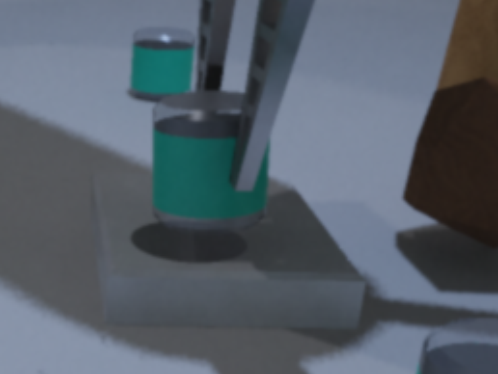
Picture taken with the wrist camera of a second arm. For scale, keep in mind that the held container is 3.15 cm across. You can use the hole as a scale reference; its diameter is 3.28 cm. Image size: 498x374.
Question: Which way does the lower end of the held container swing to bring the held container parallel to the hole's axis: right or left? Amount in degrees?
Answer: Left, 4 degrees
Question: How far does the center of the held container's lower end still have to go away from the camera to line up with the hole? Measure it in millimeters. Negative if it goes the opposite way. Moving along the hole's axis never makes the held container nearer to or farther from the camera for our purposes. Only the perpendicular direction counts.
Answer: -1.5
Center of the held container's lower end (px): x=208, y=218
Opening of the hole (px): x=188, y=240
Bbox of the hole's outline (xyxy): [130, 220, 246, 263]
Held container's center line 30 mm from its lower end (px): x=211, y=111
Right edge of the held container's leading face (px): x=258, y=219
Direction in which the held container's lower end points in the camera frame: [0.04, 0.91, 0.41]
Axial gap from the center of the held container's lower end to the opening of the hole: 6.6 mm
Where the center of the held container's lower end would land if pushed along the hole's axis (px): x=206, y=240
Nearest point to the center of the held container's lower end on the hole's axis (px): x=190, y=218
